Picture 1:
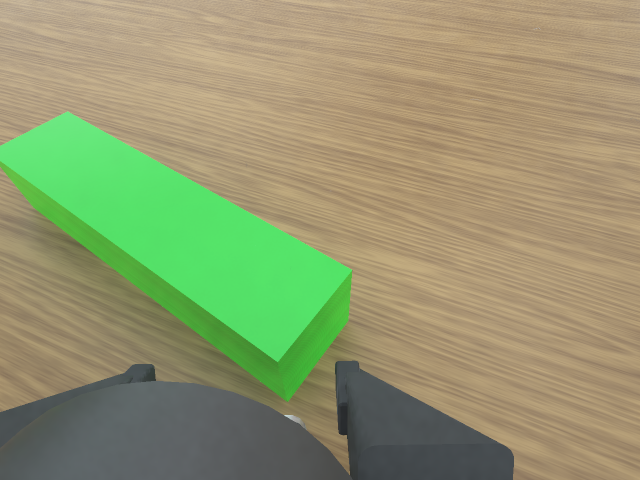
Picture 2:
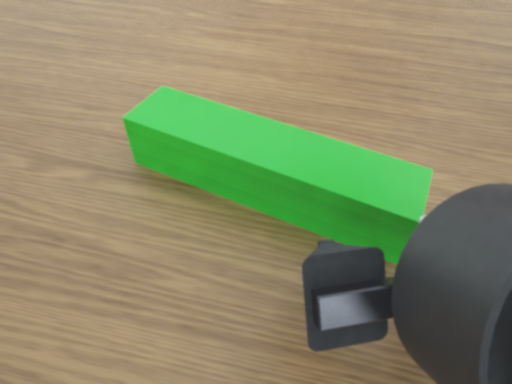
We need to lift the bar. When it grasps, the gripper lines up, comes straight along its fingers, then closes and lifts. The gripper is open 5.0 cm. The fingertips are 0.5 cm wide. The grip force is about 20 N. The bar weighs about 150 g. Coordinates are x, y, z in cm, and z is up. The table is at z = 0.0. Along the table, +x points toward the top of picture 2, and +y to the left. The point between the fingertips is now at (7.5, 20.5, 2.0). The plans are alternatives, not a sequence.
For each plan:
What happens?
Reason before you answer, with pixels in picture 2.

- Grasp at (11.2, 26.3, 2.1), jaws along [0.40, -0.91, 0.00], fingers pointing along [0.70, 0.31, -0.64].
Open fingertips: (204, 189) and (298, 163)
Their height above the table: 2.1 cm
Way in: a finger hits the bar at (331, 168).
Answer: A finger hits the bar on the way in.

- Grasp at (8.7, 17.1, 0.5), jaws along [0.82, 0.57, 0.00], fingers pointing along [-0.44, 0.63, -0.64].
Open fingertips: (403, 208) and (492, 280)
Their height above the table: 0.5 cm
Way in: a finger hits the bar at (410, 195).
Answer: A finger hits the bar on the way in.

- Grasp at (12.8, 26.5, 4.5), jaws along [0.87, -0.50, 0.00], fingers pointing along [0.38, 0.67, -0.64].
Open fingertips: (221, 143) and (275, 89)
Their height above the table: 4.5 cm
Way in: clear.
Between the pads: nothing. They close 1.5 cm to the side of it.
Answer: The fingers miss it, and close on air.
